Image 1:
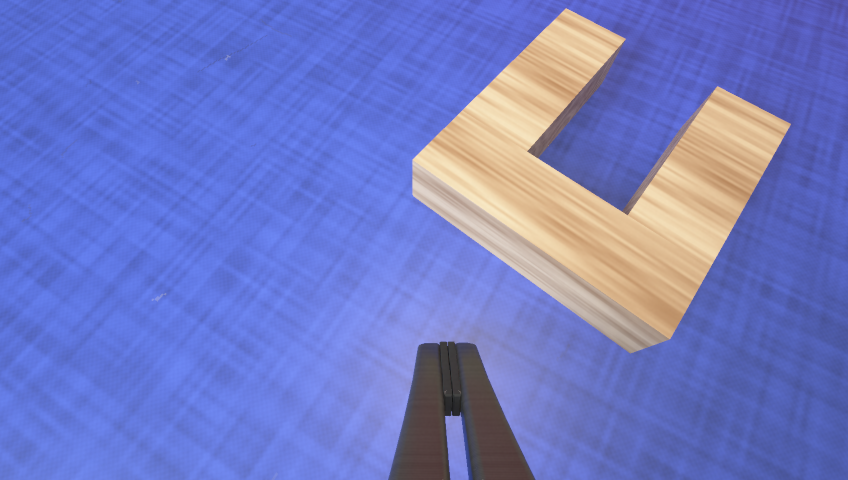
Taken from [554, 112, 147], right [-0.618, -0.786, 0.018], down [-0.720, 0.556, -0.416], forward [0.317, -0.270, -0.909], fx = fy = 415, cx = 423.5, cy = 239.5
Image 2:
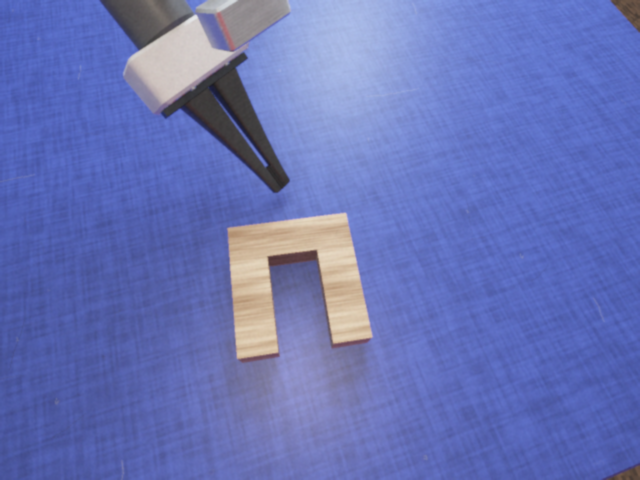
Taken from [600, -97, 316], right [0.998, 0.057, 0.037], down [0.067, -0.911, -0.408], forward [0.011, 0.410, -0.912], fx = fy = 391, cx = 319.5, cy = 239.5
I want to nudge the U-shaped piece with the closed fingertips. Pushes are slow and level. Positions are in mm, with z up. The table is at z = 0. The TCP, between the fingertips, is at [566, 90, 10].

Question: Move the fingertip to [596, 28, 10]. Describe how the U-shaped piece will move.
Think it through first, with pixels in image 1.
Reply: The push goes from [446, 350] to [521, 188].
In image 1, it goes mostly up.
The center of mass is at [586, 171]. Projected to the push's height, it's at [583, 175].
The push's line passes left of the center of mass.
Pushing up, left of the center of mass, turns it clockwise.
Answer: It slides, and turns clockwise by about 10° (seen from above).

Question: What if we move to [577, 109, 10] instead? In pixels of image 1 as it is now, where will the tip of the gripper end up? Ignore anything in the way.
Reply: [379, 363]

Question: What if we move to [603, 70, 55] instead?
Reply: [427, 163]
